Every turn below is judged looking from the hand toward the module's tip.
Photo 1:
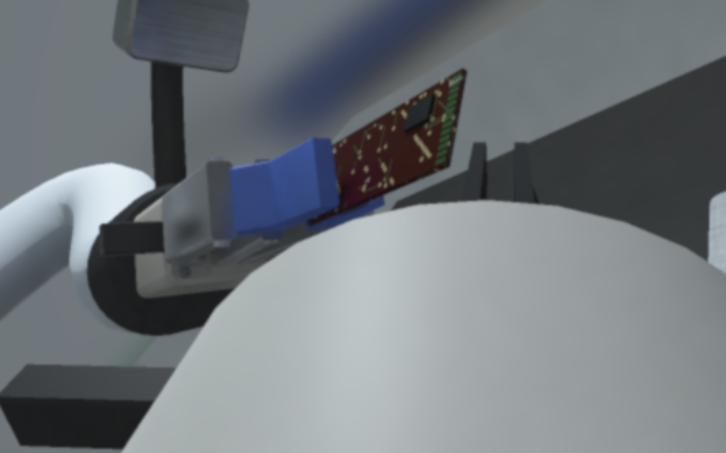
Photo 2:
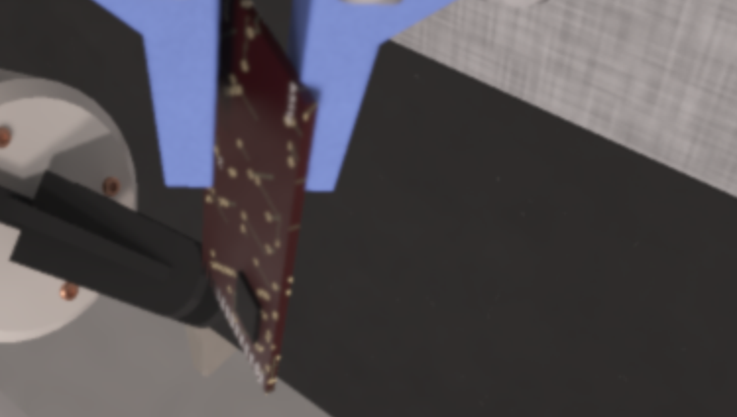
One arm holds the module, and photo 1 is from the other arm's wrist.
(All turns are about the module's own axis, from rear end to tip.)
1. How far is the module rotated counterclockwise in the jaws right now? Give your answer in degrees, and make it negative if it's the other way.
24
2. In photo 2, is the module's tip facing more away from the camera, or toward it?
away
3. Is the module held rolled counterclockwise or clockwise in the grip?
counterclockwise
